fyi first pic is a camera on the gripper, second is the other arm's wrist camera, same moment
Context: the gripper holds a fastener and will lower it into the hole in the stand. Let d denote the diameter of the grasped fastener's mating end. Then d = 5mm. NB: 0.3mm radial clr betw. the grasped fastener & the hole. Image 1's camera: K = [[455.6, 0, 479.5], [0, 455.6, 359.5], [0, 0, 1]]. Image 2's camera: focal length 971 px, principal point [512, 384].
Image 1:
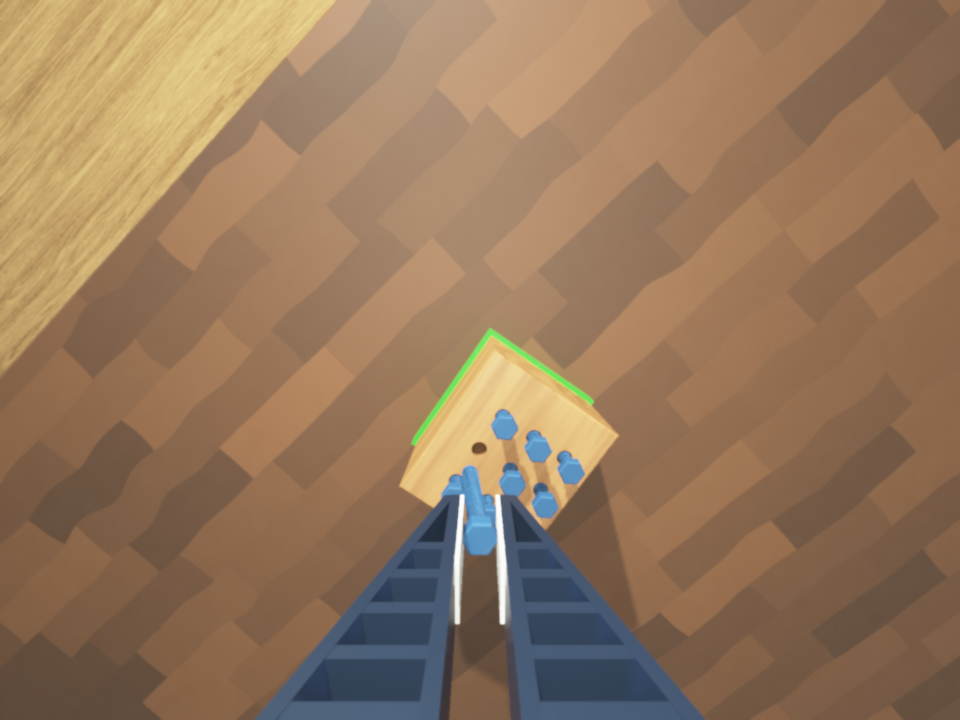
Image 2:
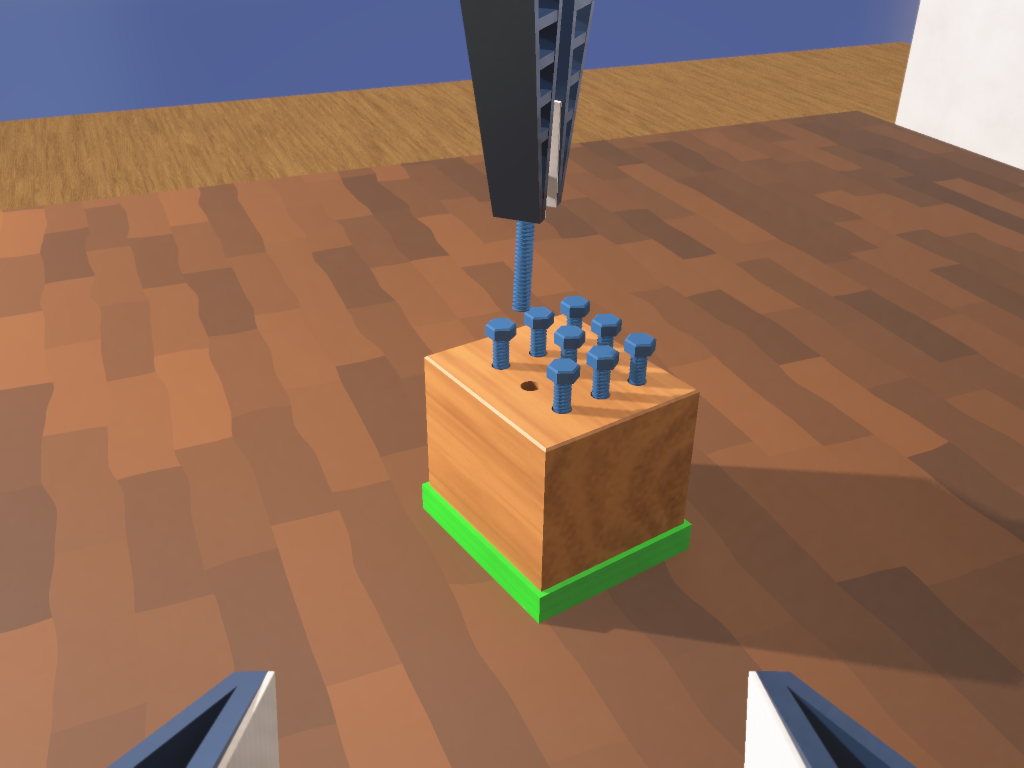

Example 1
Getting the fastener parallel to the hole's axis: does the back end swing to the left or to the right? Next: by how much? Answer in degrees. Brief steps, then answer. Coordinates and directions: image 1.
Leading end at [469, 472]
30 mm back along its center line: [477, 524]
If it were straight, that would be at [467, 523]
The difference has a component of 11.0 px to the right
At about 4.19 px/mm, that's 11.0 / 4.19 = 2.6 mm
Its back end leans asin(2.6 / 30) = 5° that way, so its leading end points to the left
Answer: 5 deg left

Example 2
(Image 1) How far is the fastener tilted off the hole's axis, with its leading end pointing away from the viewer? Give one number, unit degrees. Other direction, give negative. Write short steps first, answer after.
If it were straight, the fastener would be seen about 23° from end-on
It's seen about 24° from end-on
Its back end leans 24 - 23 = 1° away from the viewer, so its leading end points toward the viewer
Answer: -1

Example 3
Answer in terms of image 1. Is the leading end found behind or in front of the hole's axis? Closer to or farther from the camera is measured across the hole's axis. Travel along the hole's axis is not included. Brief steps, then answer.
Image 1: leading end at [469, 472], hole at [479, 449]
Image 2: leading end at [521, 309], hole at [530, 386]
Let g be the gap along the axis, d the offset away from image 1's camera, and s the offset to the right in image 1
s ≈ -2.9 mm
In image 1 it looks 6.9 mm out along the axis: 0.35 g + 0.94 d + 0.02 s = 6.9
In image 2 it looks 20.7 mm out along the axis: 0.86 g - 0.18 d + 0.47 s = 20.7
Solving: g = 25.2 mm, d = -2.0 mm
Answer: In front

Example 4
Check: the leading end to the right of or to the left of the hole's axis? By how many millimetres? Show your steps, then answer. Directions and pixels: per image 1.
Leading end at [469, 472], hole at [479, 449]
Gap along the axis ≈ 25.1 mm
Pushed straight in, it lands at [471, 443]
Its miss has a component of 8.1 px to the left
Scale that way ≈ 2.79 px/mm
Offset = 8.1 / 2.79 = 2.9 mm
Answer: 2.9 mm left
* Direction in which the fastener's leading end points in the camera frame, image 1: [-0.09, -0.17, 0.98]
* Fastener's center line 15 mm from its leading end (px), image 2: [524, 255]
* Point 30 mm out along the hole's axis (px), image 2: [532, 289]
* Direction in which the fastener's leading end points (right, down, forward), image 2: [-0.05, 0.90, 0.43]
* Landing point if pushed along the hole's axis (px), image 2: [519, 389]
